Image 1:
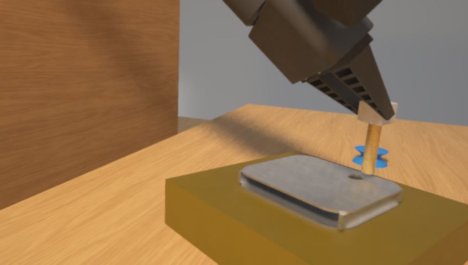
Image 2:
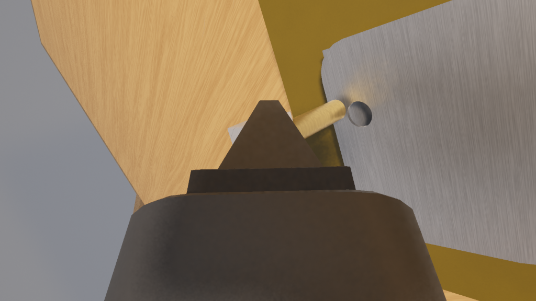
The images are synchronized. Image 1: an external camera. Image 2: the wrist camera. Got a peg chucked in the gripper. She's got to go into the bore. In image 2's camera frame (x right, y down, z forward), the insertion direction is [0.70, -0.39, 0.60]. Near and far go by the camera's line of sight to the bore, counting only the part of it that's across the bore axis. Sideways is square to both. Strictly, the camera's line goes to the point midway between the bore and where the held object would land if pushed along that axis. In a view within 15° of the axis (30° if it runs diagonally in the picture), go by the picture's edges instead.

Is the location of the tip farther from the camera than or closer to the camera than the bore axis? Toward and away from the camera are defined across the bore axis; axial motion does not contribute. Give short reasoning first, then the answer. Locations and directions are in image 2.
Image 2: tip at [336, 109], bore at [359, 114]
Image 1: tip at [367, 172], bore at [355, 176]
Let g be the gap along the axis, d the offset away from image 2's camera, and s the offset downward in image 2
s ≈ -7.4 mm
In image 2 it looks 7.7 mm out along the axis: 0.57 g + 0.82 d + 0.04 s = 7.7
In image 1 it looks 5.3 mm out along the axis: 0.95 g + 0.3 d + 0.05 s = 5.3
Solving: g = 3.7 mm, d = 7.2 mm
Answer: farther
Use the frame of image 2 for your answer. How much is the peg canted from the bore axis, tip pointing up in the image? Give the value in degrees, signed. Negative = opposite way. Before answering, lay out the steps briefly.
Tip at [336, 109]
20 mm back along its center line: [312, 122]
If it were straight, that would be at [311, 123]
The difference has a component of 1.0 px up in the image
At about 2.24 px/mm, that's 1.0 / 2.24 = 0.4 mm
Its tail end leans asin(0.4 / 20) = 1° that way, so its tip points down in the image
Answer: -1
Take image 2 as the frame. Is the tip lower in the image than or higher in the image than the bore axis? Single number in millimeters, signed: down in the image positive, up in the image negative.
-7.4
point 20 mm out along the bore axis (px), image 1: [358, 152]
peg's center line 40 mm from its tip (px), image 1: [375, 124]
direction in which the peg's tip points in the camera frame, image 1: [-0.05, 0.96, 0.27]
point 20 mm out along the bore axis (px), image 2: [335, 129]
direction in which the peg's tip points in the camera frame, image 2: [0.69, -0.36, 0.63]
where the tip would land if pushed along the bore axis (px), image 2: [340, 107]
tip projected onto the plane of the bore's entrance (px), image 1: [367, 176]
